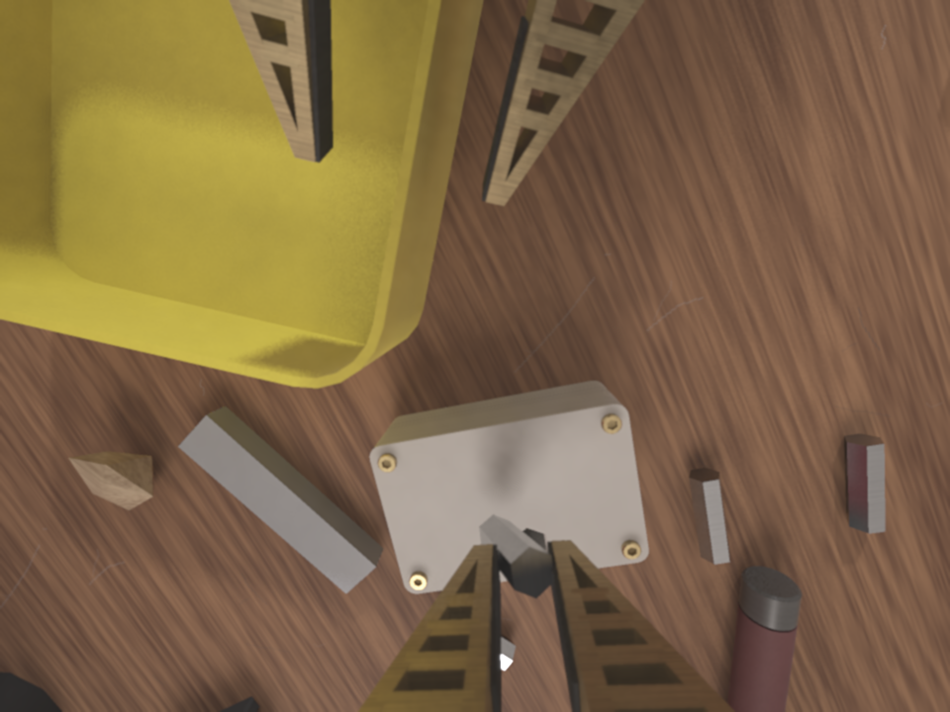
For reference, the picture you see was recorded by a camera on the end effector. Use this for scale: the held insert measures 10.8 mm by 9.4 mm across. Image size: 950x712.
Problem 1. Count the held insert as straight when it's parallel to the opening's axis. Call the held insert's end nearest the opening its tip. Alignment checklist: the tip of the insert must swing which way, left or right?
right

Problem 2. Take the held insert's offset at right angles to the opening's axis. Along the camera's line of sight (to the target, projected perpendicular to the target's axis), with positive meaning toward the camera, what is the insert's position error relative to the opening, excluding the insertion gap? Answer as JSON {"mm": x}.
{"mm": 10.5}

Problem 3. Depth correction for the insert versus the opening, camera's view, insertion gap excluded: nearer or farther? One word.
farther

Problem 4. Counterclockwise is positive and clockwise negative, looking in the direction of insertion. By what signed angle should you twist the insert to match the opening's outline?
+6°

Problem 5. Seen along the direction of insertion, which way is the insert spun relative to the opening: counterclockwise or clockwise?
It's spun clockwise.

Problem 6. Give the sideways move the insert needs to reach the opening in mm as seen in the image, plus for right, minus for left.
+10.4 mm

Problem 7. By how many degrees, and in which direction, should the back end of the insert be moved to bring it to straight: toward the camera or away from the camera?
20°, away from the camera

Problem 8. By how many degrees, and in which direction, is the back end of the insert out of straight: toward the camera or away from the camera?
20°, toward the camera

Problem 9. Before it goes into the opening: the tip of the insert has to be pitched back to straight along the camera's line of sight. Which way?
Toward the lens
